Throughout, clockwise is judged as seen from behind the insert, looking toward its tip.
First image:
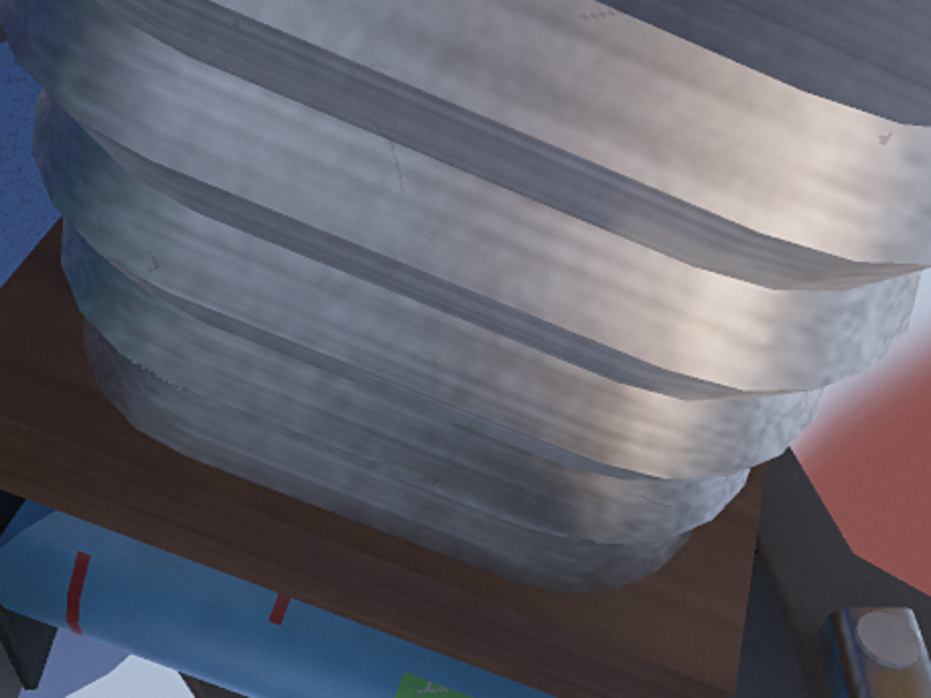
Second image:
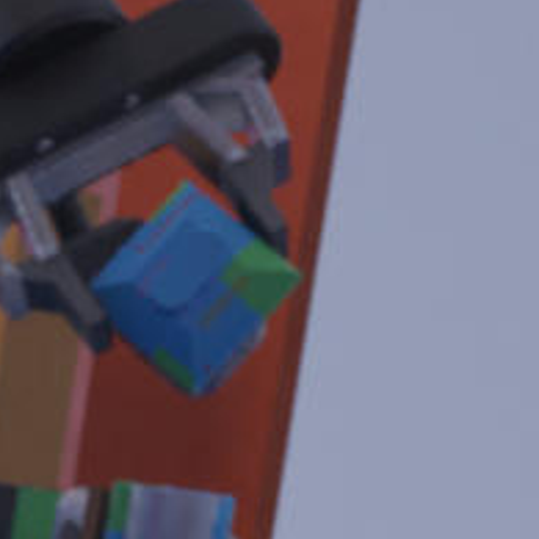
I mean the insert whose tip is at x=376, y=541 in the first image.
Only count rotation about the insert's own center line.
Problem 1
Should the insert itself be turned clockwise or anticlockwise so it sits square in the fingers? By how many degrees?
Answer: anticlockwise, 19°
